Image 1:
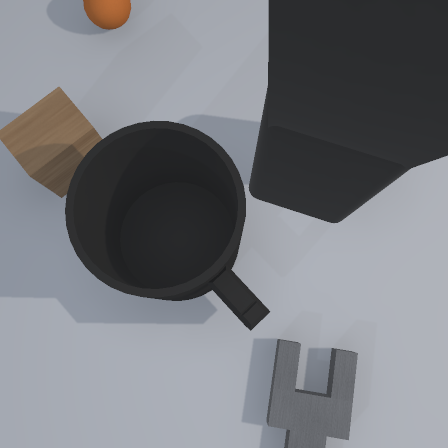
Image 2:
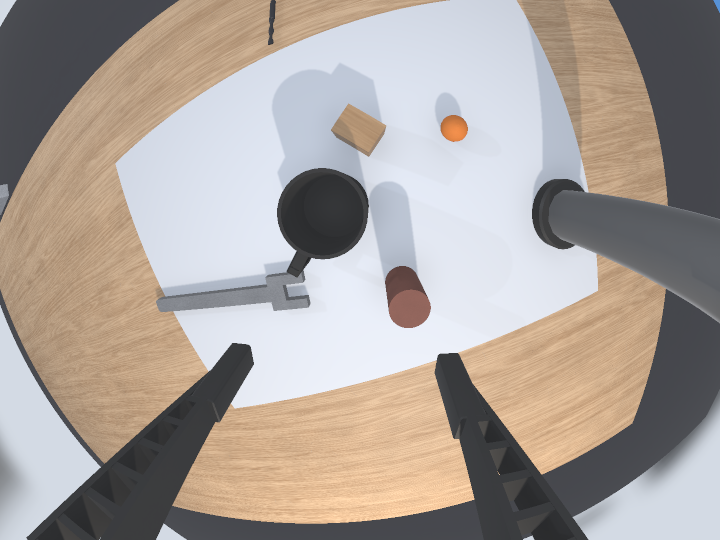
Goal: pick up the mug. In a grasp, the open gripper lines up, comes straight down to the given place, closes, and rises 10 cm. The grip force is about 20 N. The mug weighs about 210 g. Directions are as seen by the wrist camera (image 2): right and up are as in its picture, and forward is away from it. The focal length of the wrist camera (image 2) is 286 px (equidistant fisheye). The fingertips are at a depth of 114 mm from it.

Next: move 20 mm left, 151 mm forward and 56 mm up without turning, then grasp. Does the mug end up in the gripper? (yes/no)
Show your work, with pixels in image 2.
Open fingertips: (289, 250) and (372, 252)
Their height above the table: 66 mm
Way in: clear.
The fingers overlap it by 23 mm from their tips.
Width at the pads: 45 mm
Once gripped, the pads press on it head-on.
Weight: about 210 g
Center of mass: (327, 214), 31 mm horizontally from the middle of where it's gripped
The pads can hold that.
Answer: yes

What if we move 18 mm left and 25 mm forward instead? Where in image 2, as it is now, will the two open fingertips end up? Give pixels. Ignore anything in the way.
(238, 339) and (388, 349)

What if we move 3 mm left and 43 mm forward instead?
(275, 333) and (411, 340)

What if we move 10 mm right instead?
(274, 356) and (458, 362)

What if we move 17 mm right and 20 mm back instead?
(277, 373) and (492, 376)

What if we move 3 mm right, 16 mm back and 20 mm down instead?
(250, 411) and (448, 422)

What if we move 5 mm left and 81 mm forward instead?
(286, 322) and (398, 327)

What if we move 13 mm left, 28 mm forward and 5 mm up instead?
(249, 329) and (398, 337)

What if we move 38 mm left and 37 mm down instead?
(194, 415) and (347, 439)
